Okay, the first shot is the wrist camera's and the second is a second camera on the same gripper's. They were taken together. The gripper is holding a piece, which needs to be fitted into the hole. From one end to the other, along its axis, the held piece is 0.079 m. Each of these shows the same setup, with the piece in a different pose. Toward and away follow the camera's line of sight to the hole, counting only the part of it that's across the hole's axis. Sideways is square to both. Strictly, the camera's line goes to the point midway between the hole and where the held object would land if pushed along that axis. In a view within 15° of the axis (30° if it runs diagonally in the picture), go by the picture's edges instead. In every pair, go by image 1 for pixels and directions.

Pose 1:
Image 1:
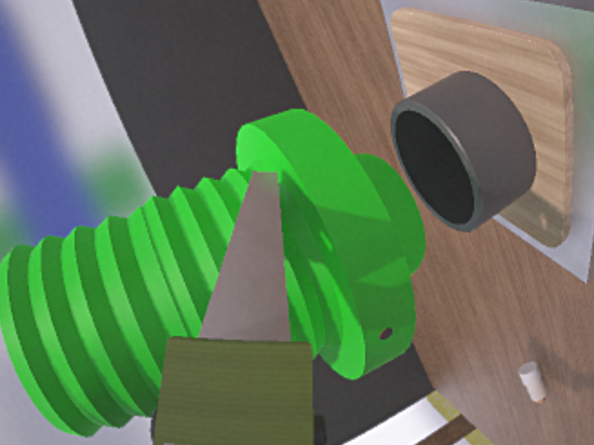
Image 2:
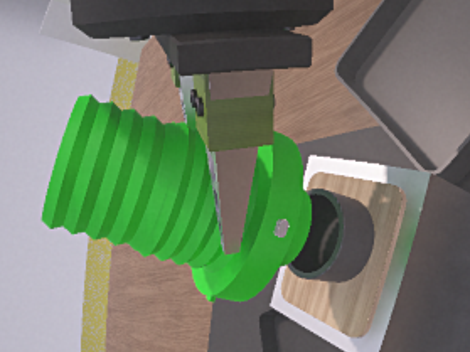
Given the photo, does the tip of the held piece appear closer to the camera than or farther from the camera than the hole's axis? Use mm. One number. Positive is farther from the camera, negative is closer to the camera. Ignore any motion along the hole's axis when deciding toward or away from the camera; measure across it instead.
2
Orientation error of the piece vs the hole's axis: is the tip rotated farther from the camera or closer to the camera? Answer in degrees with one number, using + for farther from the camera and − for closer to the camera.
9
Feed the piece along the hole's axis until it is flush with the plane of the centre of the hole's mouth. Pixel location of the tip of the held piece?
(436, 183)
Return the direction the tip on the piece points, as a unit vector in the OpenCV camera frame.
[0.89, -0.29, 0.35]

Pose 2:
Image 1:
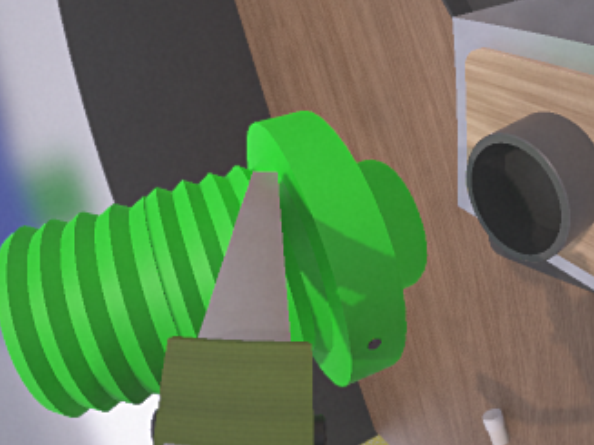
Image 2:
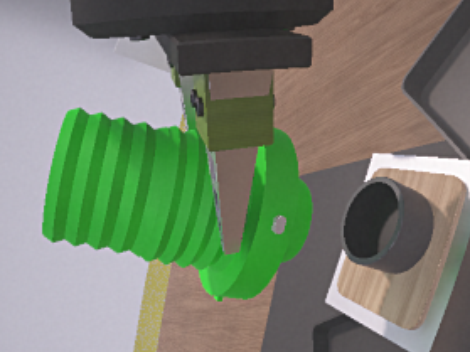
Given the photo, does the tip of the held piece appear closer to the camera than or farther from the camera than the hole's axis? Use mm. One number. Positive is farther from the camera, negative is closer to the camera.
4
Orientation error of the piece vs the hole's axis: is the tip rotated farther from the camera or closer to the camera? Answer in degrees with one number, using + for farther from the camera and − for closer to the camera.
-2
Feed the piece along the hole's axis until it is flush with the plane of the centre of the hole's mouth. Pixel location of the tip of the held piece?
(486, 172)
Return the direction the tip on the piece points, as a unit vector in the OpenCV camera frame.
[0.93, -0.23, 0.29]

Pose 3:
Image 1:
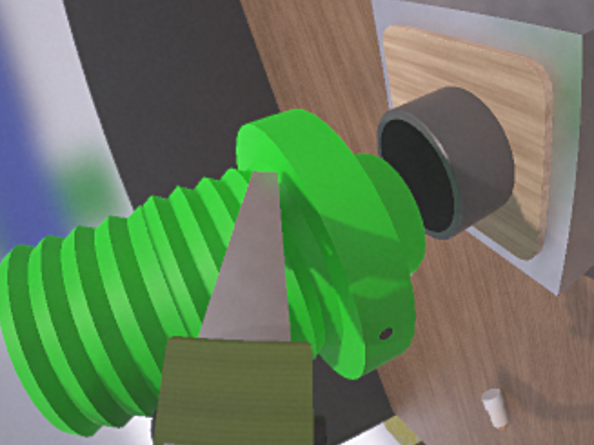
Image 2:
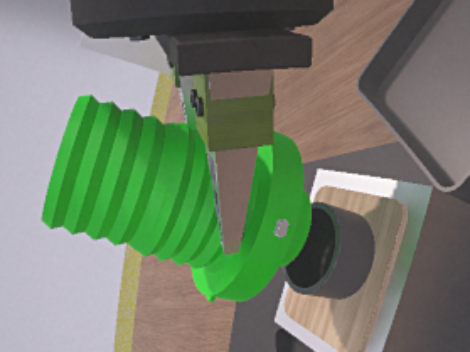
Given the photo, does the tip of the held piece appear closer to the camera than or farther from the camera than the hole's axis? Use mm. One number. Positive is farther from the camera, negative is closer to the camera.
-3
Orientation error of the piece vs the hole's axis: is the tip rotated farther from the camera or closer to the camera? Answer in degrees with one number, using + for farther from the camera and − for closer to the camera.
4
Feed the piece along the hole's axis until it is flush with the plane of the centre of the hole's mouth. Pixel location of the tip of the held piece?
(428, 191)
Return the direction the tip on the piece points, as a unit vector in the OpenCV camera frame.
[0.89, -0.29, 0.35]

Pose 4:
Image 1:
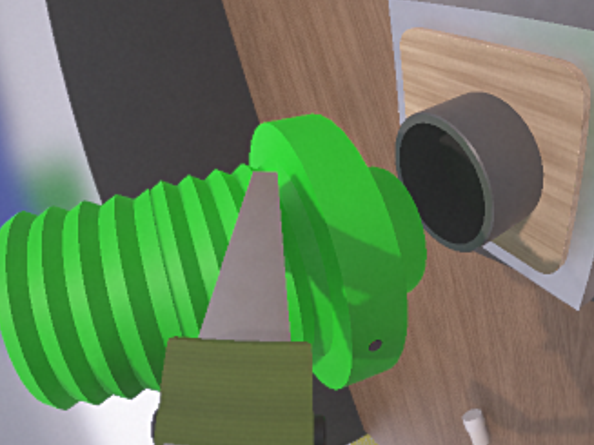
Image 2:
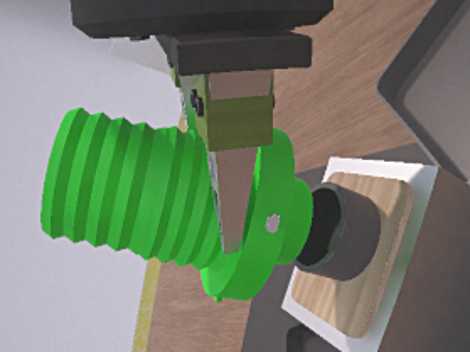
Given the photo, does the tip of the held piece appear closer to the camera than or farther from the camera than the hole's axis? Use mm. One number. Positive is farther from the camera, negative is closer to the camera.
5
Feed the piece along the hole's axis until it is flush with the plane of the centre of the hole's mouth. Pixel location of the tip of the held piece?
(435, 206)
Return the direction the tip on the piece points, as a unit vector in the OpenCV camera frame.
[0.93, -0.17, 0.32]
